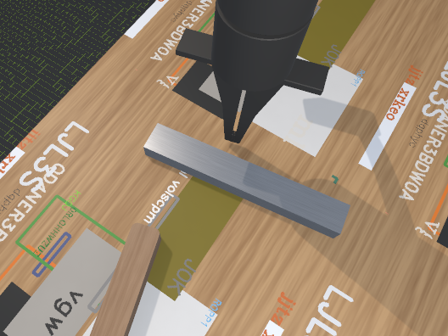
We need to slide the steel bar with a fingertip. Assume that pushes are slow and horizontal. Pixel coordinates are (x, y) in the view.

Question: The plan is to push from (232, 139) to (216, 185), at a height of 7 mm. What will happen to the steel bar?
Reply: It slides, and turns counterclockwise by about 20° (seen from above).
